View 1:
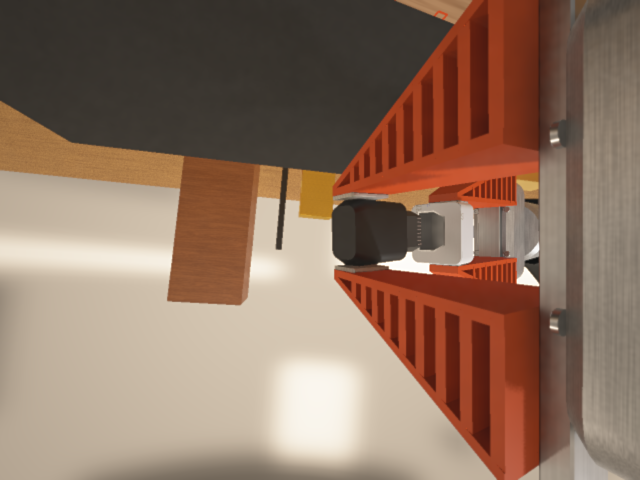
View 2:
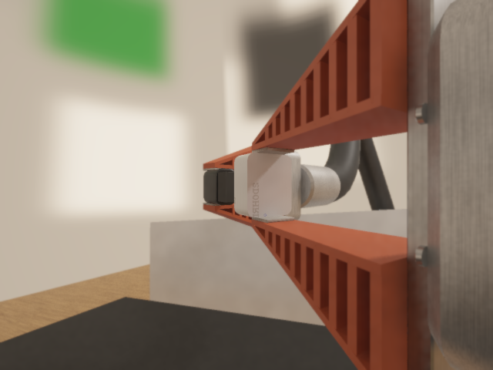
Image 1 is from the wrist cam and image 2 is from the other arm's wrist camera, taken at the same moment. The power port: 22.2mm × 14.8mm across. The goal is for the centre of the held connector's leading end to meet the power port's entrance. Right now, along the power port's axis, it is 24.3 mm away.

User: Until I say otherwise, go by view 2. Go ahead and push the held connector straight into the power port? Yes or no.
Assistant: Yes. It's lined up and straight, so guide it straight in.
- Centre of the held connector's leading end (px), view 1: (408, 231)
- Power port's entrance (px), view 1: (431, 231)
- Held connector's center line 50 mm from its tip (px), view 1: (344, 232)
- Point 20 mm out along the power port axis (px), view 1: (413, 231)
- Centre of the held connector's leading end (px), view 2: (235, 187)
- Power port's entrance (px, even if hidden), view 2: (252, 187)
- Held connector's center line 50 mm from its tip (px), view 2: (210, 186)
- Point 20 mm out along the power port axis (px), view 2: (237, 187)
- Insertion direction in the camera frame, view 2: [0.49, 0.00, -0.87]
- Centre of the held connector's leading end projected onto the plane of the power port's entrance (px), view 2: (252, 187)
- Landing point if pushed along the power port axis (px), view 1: (431, 231)

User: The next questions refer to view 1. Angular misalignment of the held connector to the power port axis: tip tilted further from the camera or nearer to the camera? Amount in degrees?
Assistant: 0°
